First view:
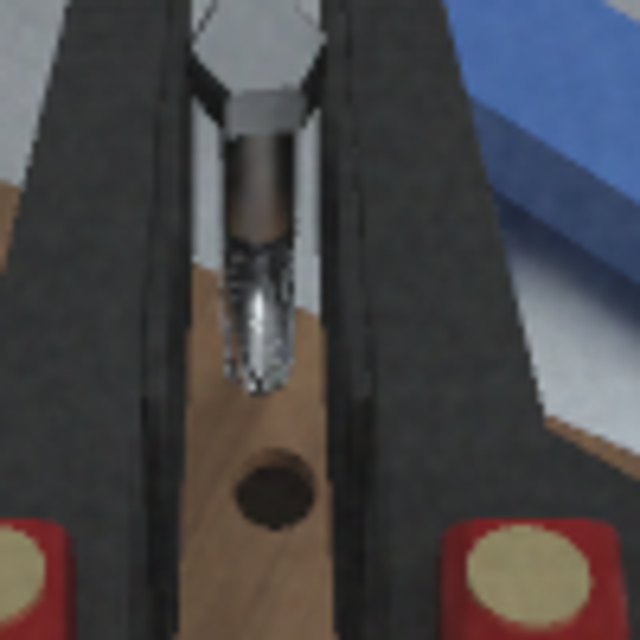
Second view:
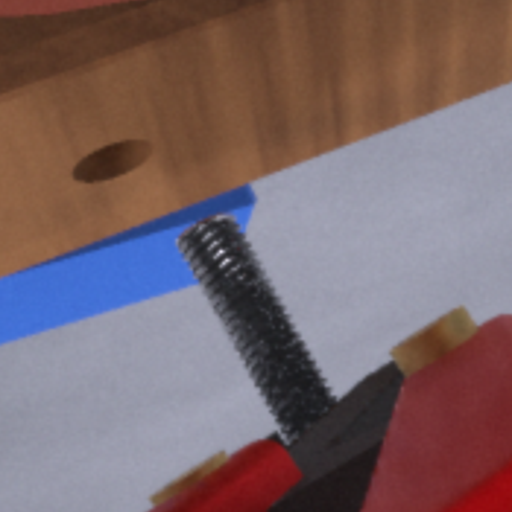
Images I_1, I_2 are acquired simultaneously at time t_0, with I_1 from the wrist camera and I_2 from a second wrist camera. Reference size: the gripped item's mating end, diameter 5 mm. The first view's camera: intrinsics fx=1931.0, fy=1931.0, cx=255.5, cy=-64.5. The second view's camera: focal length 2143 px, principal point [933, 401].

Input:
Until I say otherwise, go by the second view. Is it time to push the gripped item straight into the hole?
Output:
No. Tilt the gripped item's back end 3° left and 3° toward the camera, pivoting on its tip. Move the gripped item 3.8 mm left and 5.8 mm toward the camera. Then guide it straight in.
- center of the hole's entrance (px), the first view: [274, 488]
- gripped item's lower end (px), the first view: [258, 366]
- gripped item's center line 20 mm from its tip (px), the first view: [258, 202]
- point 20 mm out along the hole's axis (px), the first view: [287, 360]
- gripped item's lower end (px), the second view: [204, 228]
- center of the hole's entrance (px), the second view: [113, 161]
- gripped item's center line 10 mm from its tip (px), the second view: [268, 341]
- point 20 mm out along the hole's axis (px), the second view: [227, 399]
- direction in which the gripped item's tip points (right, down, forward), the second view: [-0.50, -0.86, 0.07]
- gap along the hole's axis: 5.3 mm
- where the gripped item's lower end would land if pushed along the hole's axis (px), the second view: [175, 169]
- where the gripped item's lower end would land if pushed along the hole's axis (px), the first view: [255, 399]
